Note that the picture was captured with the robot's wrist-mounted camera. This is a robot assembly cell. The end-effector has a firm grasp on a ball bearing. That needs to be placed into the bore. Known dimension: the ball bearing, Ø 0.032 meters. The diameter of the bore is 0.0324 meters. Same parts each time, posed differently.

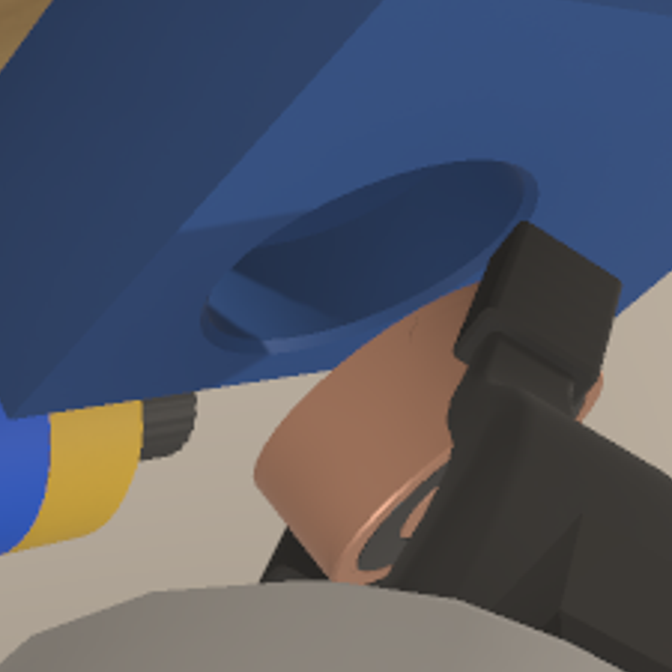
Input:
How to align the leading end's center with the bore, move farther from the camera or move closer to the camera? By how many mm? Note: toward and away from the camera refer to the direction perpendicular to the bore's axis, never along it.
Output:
closer, 4 mm
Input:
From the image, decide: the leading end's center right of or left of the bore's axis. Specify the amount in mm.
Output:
left, 4 mm
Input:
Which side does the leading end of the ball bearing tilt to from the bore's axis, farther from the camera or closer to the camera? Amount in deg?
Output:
0°

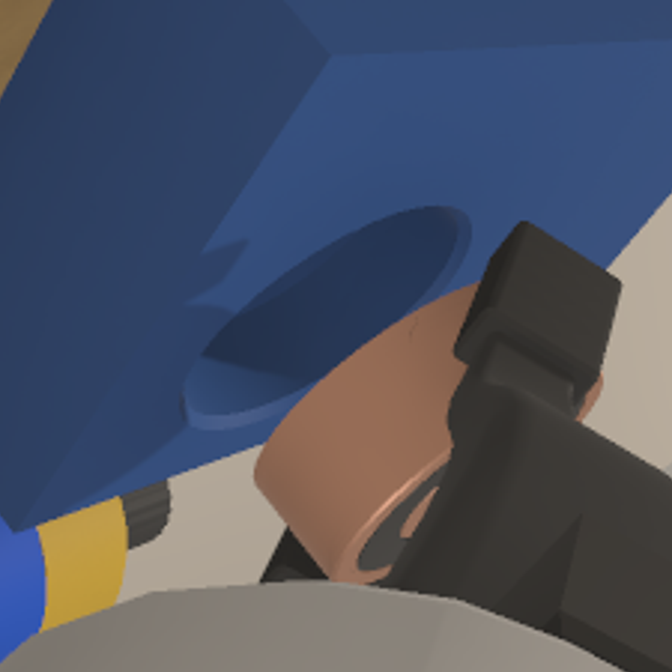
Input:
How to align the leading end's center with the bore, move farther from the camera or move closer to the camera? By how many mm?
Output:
farther, 6 mm
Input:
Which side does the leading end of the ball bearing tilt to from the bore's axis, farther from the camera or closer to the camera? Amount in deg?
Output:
0°

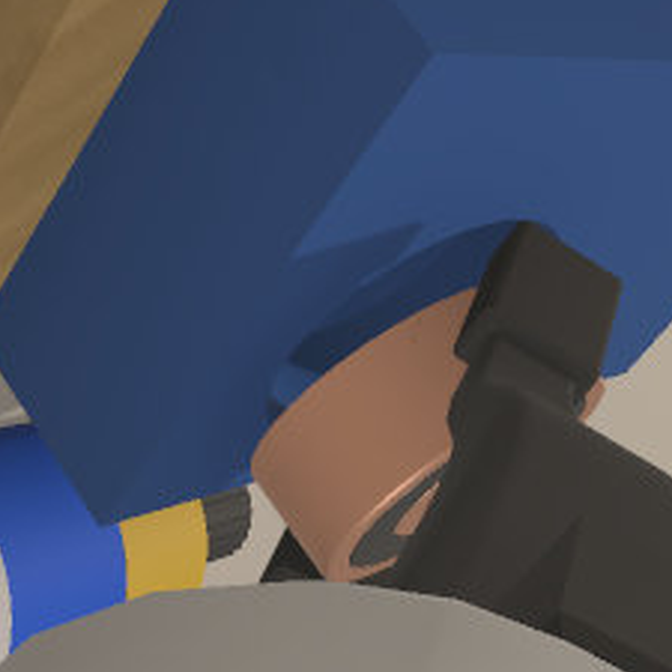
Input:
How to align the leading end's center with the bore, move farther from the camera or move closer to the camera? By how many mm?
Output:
farther, 5 mm
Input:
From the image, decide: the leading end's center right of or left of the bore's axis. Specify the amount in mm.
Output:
left, 5 mm
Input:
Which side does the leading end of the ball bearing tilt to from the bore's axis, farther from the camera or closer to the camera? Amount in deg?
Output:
closer, 4°

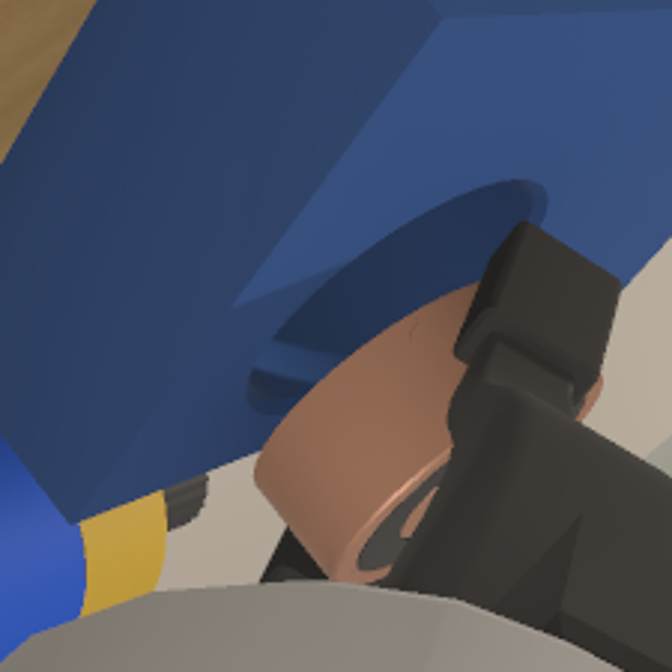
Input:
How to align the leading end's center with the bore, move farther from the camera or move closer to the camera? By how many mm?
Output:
closer, 4 mm
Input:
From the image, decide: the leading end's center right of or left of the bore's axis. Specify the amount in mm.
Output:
left, 6 mm
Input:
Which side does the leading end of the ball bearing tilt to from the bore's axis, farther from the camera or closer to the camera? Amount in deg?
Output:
farther, 2°

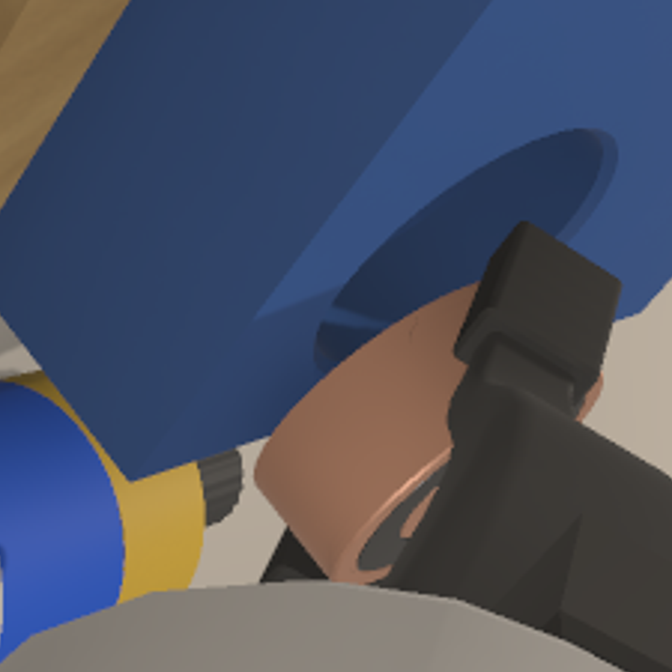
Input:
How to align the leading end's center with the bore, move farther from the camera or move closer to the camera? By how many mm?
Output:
closer, 10 mm
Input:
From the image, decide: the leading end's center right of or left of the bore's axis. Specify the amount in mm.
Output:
left, 13 mm
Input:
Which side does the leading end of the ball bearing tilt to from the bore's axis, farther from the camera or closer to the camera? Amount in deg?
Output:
0°

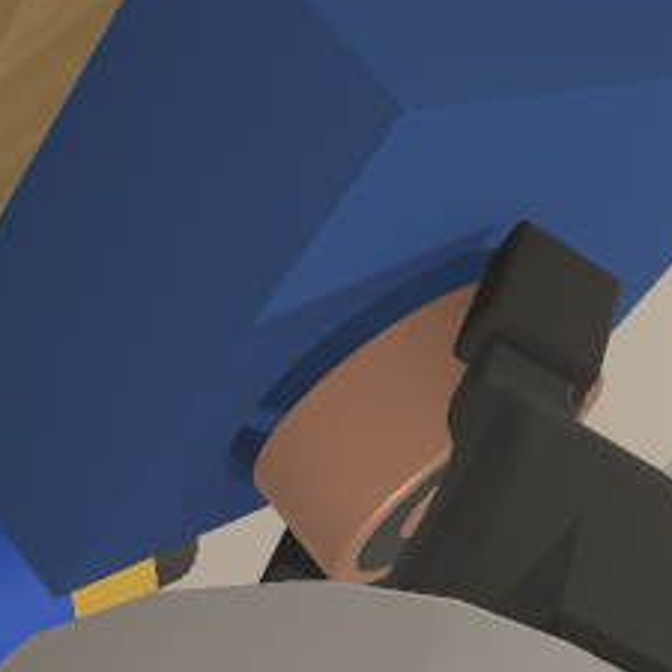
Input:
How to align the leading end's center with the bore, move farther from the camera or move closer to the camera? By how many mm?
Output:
0 mm
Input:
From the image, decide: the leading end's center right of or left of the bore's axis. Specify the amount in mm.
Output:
0 mm
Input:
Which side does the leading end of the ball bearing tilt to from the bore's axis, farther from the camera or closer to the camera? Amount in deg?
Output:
farther, 1°

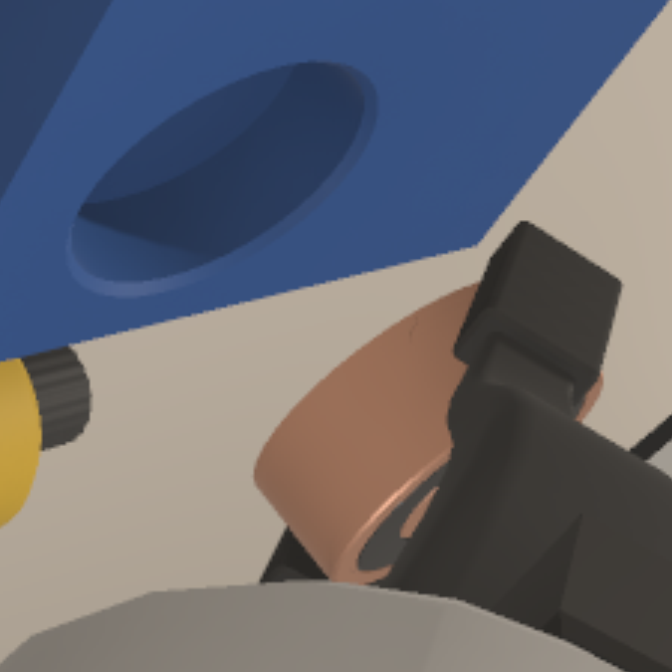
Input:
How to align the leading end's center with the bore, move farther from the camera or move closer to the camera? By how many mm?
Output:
0 mm
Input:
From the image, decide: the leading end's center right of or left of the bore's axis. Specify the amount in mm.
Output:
0 mm
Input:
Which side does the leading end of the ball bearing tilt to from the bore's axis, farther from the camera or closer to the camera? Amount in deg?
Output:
0°

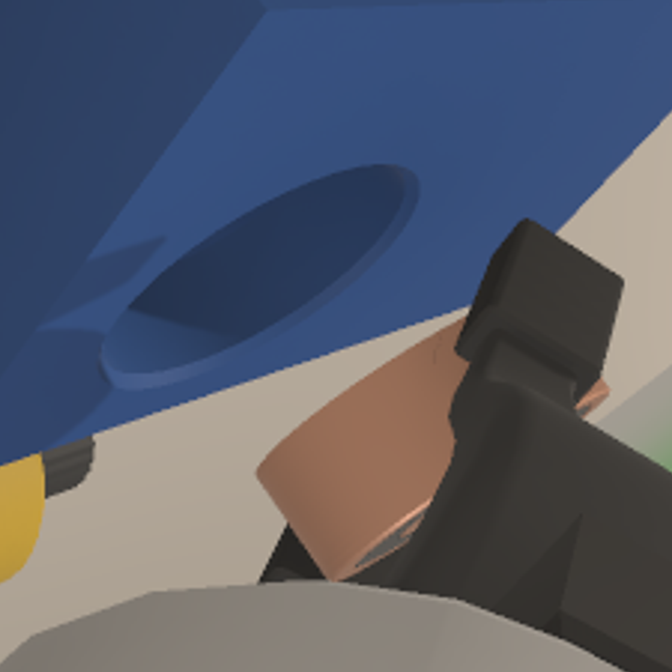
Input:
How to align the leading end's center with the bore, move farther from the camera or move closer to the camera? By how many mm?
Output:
closer, 1 mm
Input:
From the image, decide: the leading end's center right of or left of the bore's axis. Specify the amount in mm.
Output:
right, 4 mm
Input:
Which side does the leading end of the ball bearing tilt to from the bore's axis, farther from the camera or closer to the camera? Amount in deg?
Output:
closer, 5°
